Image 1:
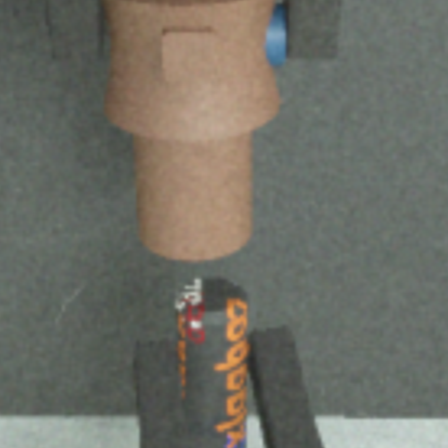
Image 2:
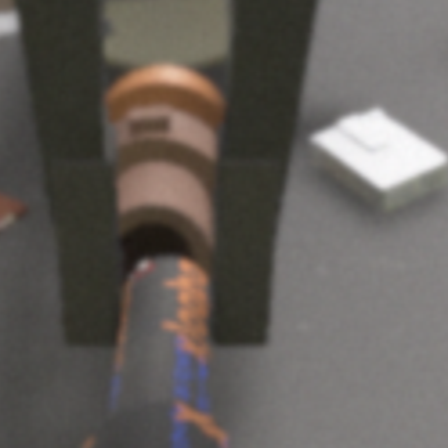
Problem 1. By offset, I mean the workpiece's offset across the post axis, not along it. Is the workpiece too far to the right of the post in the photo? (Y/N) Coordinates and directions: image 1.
N
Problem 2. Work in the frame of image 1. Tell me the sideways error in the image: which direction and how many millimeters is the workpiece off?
Left, 3 mm
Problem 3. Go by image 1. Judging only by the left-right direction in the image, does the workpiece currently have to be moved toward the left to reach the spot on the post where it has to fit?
No
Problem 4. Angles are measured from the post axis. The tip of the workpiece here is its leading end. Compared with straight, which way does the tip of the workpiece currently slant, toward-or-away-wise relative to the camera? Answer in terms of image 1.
Toward the camera
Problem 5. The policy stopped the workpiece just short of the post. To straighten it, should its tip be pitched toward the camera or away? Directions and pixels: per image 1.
Its tip should be pitched away from the camera.
